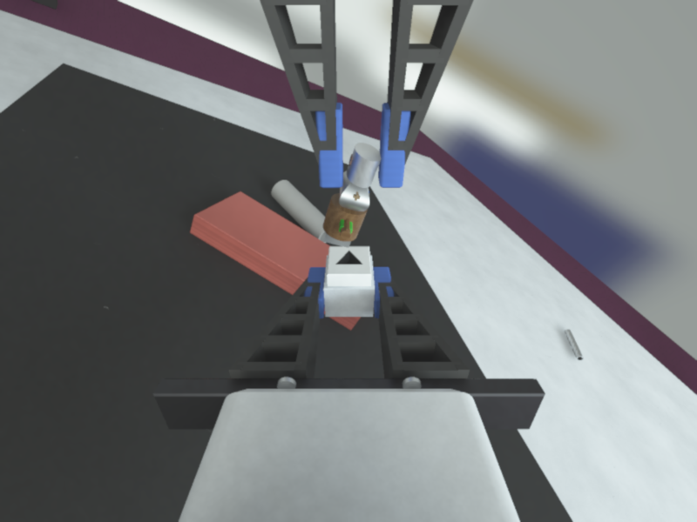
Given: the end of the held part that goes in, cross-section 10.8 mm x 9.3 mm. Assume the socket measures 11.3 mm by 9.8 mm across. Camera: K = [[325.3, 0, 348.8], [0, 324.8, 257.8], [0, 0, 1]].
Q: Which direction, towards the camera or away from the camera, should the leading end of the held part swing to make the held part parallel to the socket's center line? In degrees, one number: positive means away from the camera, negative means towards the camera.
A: 0

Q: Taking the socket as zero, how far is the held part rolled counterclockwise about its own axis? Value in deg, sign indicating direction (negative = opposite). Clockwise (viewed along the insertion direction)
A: 0

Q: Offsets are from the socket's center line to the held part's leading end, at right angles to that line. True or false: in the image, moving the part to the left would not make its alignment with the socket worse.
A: False

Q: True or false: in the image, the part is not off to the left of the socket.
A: False

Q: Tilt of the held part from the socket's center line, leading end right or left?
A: left

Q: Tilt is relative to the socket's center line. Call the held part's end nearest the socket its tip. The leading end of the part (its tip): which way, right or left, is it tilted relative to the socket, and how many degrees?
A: Left, 18°
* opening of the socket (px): (349, 259)
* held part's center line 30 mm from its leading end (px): (359, 175)

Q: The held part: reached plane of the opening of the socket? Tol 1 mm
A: no
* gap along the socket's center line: 10 mm
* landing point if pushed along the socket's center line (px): (336, 259)
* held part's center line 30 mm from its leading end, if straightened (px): (334, 172)
